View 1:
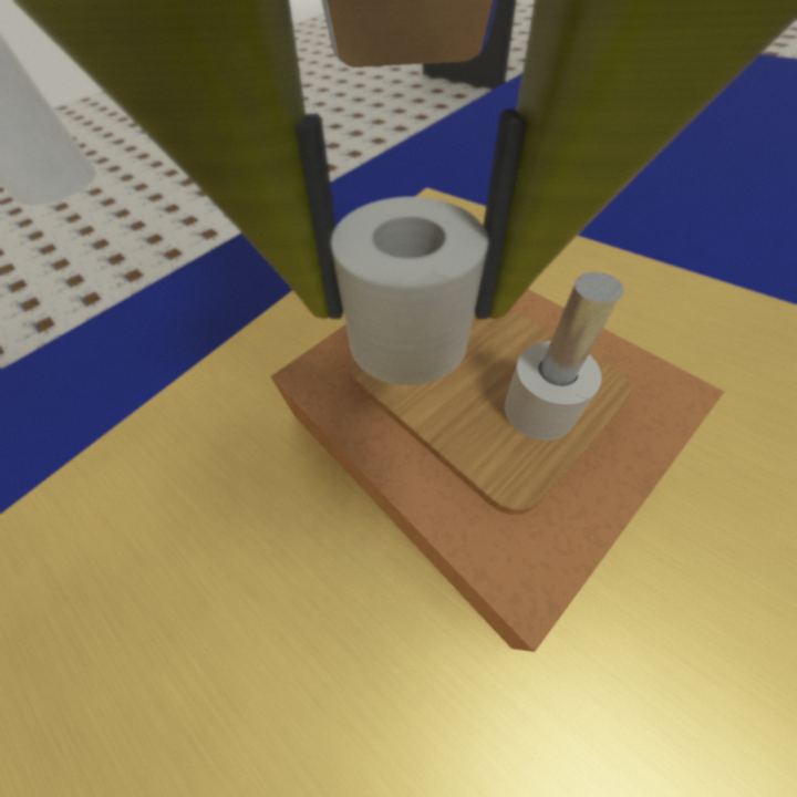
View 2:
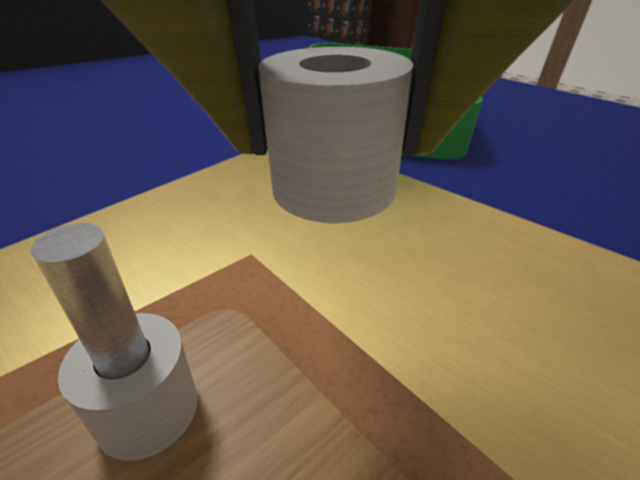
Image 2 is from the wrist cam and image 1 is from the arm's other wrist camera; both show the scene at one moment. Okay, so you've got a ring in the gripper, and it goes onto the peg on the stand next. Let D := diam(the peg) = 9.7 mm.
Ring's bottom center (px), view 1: [408, 340]
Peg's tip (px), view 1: [599, 286]
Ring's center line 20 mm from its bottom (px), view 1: [409, 243]
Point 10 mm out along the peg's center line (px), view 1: [619, 243]
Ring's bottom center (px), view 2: [334, 188]
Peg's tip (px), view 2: [68, 241]
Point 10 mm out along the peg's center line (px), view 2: [40, 183]
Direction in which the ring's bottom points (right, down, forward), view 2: [0.02, 0.78, 0.62]
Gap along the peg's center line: 2.7 mm
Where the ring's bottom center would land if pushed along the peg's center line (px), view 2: [333, 201]
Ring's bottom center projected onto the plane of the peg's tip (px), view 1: [408, 349]
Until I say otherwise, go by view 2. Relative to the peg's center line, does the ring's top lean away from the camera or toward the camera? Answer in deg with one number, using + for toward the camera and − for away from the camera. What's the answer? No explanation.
0
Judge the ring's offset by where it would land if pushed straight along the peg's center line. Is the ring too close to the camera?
No.
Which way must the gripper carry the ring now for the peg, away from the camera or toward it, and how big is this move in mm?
Toward the camera, 1.2 mm.
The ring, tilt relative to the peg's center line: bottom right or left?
Right
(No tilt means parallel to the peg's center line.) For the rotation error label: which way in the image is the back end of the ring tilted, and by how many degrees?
Left, 3°
